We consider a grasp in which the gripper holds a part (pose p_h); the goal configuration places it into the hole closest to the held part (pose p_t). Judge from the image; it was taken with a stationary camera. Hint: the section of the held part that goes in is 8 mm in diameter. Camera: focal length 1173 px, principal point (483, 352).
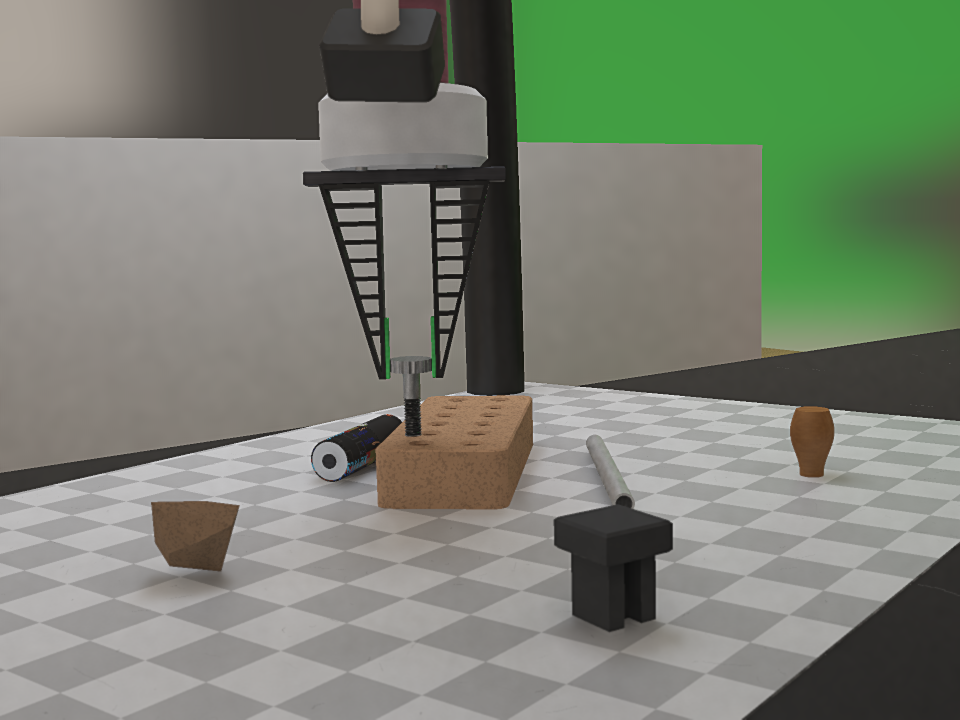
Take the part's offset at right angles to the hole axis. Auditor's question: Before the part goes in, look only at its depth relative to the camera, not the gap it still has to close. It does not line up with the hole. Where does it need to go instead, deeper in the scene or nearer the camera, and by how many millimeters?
Nearer the camera, 5.4 mm
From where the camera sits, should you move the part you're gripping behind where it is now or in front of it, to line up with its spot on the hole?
In front
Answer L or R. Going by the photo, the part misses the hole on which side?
L
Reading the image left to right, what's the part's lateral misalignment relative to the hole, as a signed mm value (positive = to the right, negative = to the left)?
-3.5 mm
